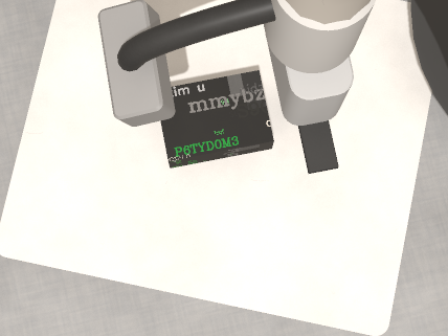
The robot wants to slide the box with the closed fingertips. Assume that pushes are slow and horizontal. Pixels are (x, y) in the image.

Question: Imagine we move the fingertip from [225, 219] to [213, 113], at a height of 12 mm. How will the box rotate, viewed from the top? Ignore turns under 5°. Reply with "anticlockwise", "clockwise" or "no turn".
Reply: no turn
